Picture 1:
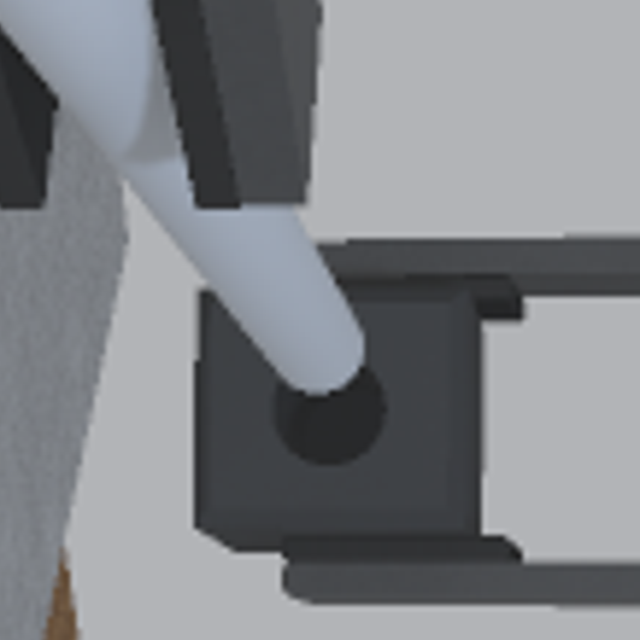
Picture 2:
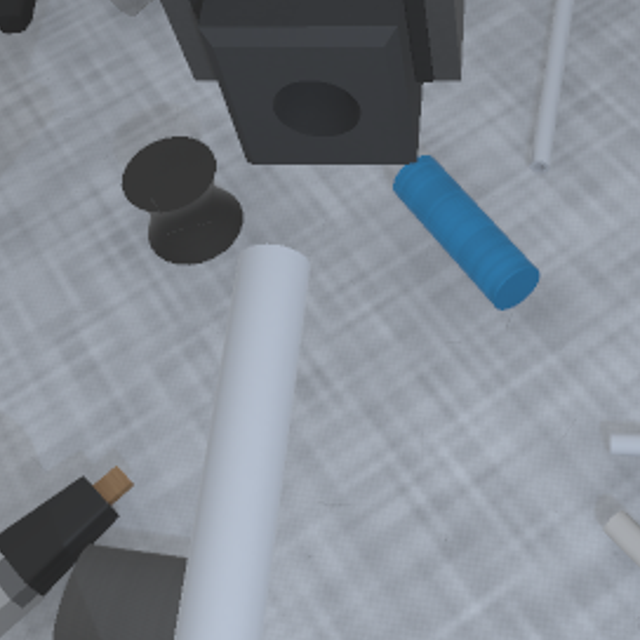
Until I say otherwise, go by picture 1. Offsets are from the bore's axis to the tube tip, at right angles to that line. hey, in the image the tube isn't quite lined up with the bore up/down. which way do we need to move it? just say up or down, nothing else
down

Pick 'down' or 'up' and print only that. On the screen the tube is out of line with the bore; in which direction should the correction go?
down

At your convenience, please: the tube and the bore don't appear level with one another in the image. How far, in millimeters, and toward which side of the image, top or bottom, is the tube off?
Toward the top, 1.8 mm

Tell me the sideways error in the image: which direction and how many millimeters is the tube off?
Right, 1.5 mm

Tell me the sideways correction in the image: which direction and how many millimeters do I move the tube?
Left, 1.5 mm
